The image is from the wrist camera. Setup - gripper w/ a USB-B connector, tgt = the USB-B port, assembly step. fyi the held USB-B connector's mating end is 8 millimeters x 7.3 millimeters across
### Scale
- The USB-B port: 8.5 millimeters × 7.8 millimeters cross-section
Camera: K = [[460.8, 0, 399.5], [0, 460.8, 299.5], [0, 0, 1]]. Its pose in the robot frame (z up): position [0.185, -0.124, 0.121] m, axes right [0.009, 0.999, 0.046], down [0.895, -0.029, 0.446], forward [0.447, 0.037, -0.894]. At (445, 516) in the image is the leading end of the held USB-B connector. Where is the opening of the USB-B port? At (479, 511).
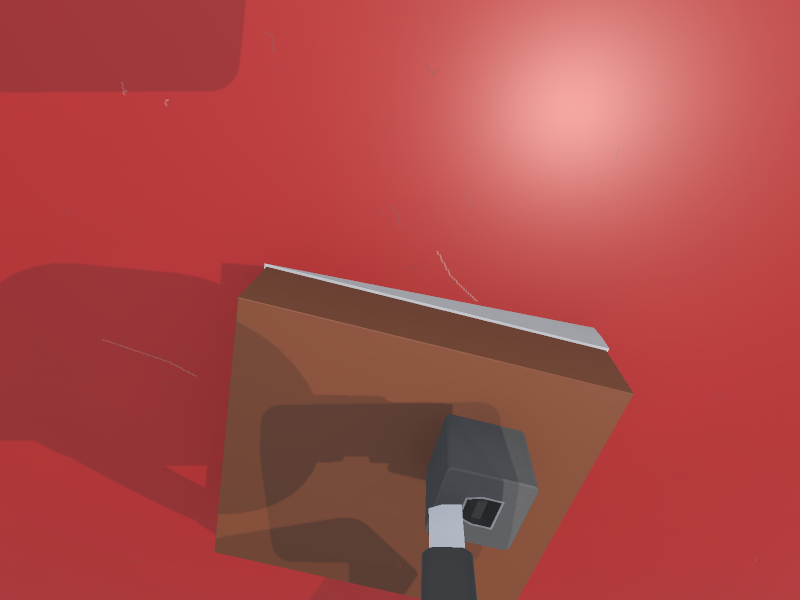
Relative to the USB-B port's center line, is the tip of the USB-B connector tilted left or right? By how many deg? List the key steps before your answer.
Tip at (445, 516)
10 mm back along its center line: (446, 557)
If it were straight, that would be at (446, 557)
The difference has a component of 0.8 px right
At about 4.87 px/mm, that's 0.8 / 4.87 = 0.2 mm
Its rear end leans asin(0.2 / 10) = 1° that way, so its tip points left
Final answer: Left, 1°
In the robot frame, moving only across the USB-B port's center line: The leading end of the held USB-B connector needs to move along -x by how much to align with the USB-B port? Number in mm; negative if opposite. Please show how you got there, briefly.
Move right ≈ 8.0 mm, along [-0.09, 0.99, 0.11]
Move farther from the camera ≈ 3.3 mm, along [1.00, 0.09, 0.04]
x: 8.0 × -0.09 + 3.3 × 1.0 = 2.6 mm
Final answer: -2.6
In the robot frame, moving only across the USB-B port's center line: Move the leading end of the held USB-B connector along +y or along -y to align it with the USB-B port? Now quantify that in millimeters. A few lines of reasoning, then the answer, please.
Move right ≈ 8.0 mm, along [-0.09, 0.99, 0.11]
Move farther from the camera ≈ 3.3 mm, along [1.00, 0.09, 0.04]
y: 8.0 × 0.99 + 3.3 × 0.09 = 8.2 mm
Final answer: +y, 8.2 mm
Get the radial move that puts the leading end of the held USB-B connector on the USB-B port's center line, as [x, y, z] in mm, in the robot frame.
[2.5, 8.2, 1.0]
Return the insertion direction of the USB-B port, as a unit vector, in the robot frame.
[0.03, 0.12, -0.99]
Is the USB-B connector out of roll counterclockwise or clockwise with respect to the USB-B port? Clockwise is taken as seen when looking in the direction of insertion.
Counterclockwise
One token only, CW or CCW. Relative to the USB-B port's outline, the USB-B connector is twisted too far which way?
CCW
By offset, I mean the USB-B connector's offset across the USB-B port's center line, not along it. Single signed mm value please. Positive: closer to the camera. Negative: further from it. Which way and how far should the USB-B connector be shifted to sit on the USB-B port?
-3.3
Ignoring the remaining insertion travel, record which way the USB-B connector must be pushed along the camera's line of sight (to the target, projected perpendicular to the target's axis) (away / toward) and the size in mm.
Away, 3.3 mm
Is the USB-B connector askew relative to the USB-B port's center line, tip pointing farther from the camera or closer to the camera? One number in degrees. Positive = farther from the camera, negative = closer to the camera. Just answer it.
0
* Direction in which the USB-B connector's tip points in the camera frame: [0.06, -0.41, 0.91]
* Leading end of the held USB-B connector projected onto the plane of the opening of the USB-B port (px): (444, 502)
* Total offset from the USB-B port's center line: 8.6 mm
